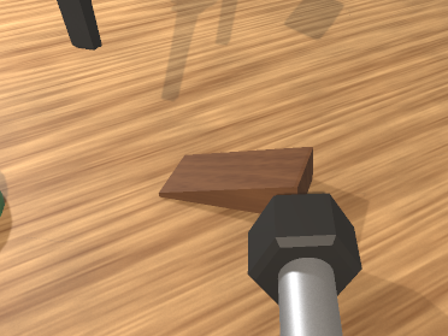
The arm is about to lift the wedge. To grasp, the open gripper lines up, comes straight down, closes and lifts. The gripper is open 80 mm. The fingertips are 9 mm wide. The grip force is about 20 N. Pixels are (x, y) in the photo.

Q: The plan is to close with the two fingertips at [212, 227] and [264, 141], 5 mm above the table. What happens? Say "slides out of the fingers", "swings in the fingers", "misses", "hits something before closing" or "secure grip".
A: secure grip
